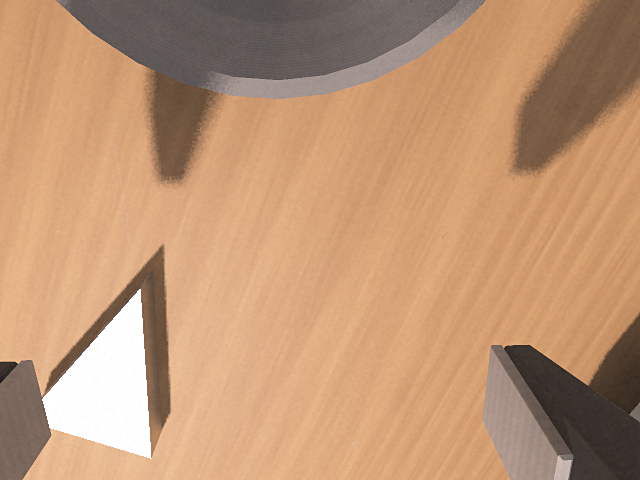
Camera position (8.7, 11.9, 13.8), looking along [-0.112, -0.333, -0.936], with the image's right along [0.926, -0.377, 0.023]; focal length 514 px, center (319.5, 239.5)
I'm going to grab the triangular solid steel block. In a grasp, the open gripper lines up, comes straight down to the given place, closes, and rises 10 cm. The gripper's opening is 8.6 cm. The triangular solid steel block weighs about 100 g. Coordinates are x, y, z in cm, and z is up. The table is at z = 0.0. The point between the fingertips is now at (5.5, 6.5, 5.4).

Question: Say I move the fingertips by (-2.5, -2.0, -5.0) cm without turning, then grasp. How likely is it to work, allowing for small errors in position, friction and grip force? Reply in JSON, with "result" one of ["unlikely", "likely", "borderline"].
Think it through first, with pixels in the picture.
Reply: Open fingertips: (87, 369) and (370, 360)
Their height above the table: 0.4 cm
Way in: a finger hits the triangular solid steel block at (75, 409).
Answer: {"result": "unlikely"}
